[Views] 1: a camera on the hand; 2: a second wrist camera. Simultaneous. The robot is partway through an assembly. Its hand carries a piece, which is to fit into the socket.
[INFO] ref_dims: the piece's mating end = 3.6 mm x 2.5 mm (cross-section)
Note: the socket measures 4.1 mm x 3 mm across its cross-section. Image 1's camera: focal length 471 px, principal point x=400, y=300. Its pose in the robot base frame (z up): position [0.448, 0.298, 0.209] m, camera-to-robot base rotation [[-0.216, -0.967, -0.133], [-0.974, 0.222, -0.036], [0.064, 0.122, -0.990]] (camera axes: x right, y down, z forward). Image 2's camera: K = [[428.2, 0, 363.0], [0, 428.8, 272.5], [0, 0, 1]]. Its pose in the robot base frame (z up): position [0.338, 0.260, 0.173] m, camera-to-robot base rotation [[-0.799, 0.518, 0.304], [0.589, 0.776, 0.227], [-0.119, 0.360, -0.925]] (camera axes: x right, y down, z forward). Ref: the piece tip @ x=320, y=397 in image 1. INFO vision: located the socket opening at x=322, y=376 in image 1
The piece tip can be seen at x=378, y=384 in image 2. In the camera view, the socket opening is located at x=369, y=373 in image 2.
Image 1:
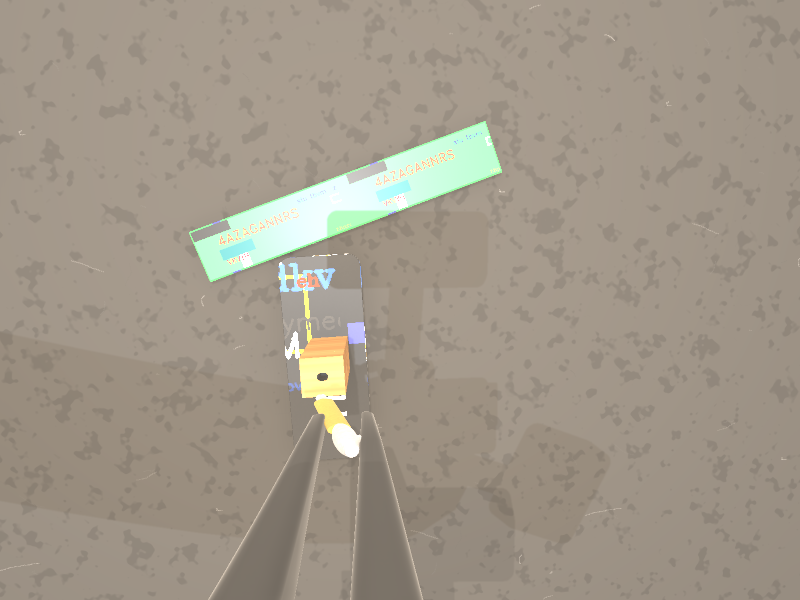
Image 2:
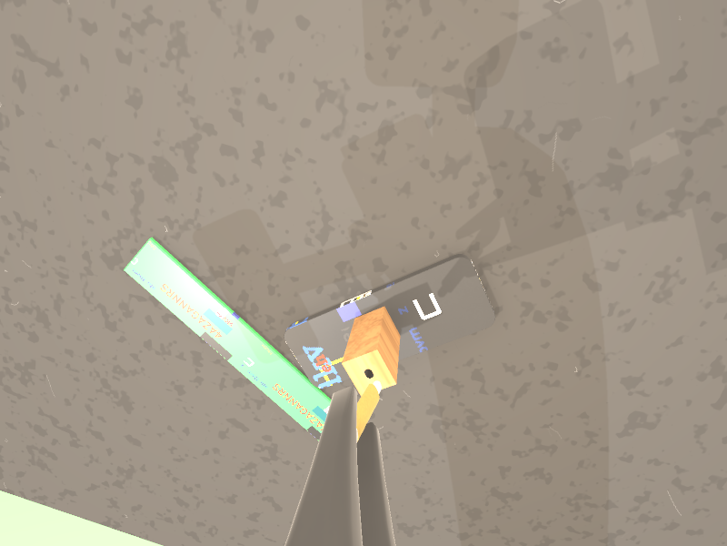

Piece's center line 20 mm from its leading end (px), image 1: x=330, y=414
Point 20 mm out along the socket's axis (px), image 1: x=316, y=394
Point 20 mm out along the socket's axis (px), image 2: x=362, y=409
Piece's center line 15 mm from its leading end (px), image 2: x=367, y=403
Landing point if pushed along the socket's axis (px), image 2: x=380, y=370
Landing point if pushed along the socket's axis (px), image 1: x=323, y=389
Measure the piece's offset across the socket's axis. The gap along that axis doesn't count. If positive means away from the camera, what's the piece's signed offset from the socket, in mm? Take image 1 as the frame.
+4.4 mm
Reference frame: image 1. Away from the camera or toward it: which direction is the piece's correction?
Toward the camera.
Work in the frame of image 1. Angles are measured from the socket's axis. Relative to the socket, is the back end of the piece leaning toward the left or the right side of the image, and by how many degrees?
Toward the right side, 13 degrees
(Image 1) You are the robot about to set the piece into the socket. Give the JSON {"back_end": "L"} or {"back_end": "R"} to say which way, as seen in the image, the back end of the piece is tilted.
{"back_end": "R"}
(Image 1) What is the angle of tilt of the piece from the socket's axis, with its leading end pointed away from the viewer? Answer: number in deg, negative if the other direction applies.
7
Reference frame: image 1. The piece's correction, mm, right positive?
-1.6 mm
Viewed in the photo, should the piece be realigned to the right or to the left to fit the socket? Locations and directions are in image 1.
Left
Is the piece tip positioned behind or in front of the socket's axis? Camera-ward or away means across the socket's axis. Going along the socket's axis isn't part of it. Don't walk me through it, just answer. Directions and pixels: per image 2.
In front
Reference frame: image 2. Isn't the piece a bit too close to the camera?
Yes
